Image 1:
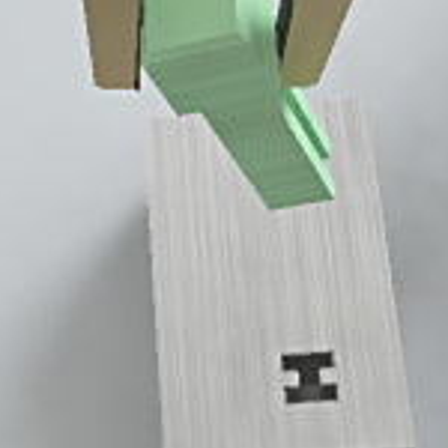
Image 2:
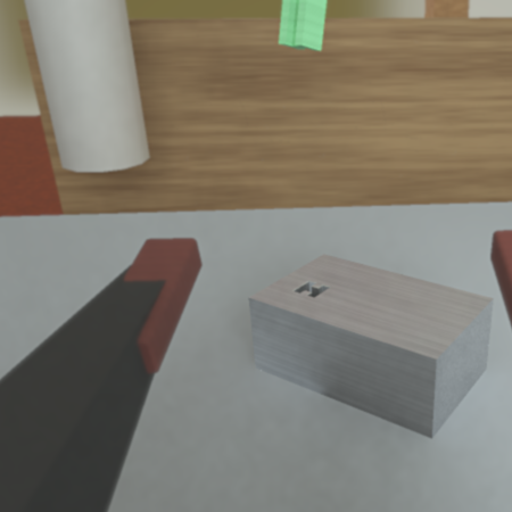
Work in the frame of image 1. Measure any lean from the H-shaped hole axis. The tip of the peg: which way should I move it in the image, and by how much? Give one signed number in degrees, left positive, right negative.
14.1°
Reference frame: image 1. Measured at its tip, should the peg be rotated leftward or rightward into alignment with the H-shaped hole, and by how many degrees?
Leftward, 14.1°
